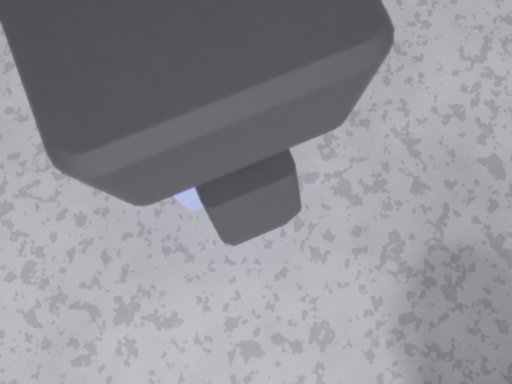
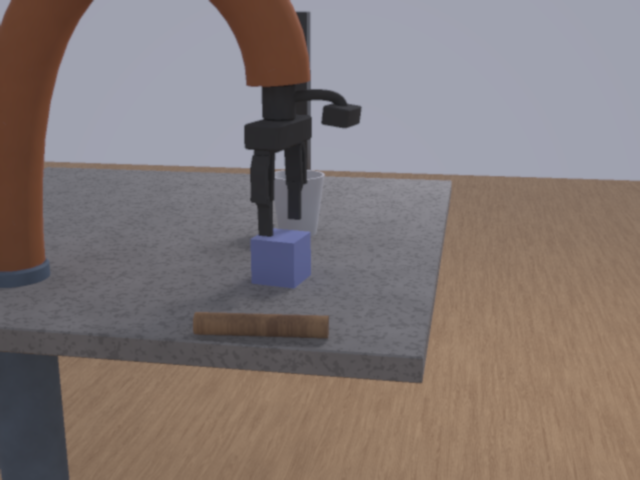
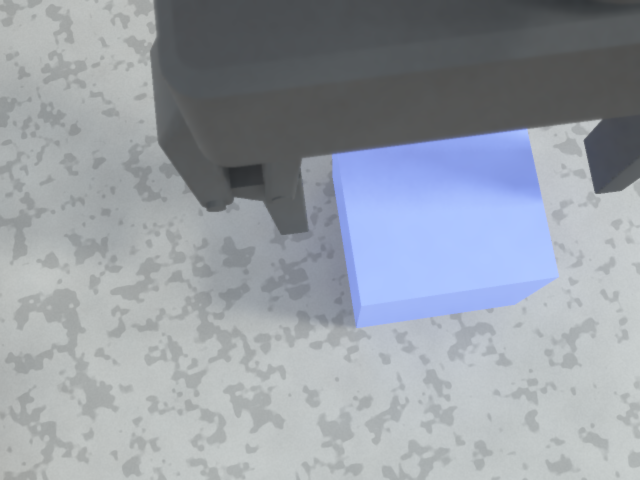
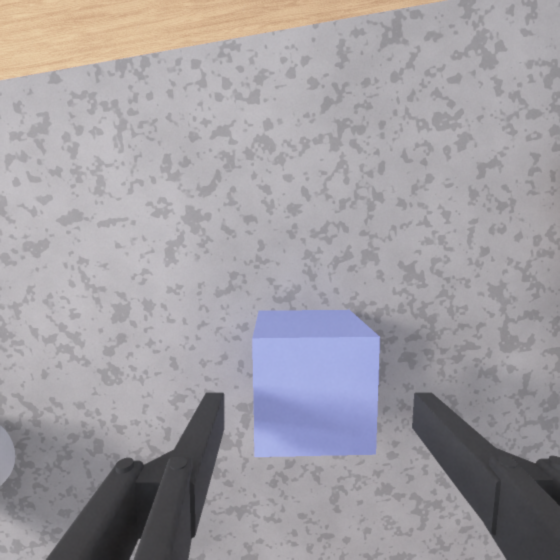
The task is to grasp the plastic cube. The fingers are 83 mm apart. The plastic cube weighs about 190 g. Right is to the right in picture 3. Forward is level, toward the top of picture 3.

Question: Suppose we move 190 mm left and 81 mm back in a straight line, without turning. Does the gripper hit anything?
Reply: No.
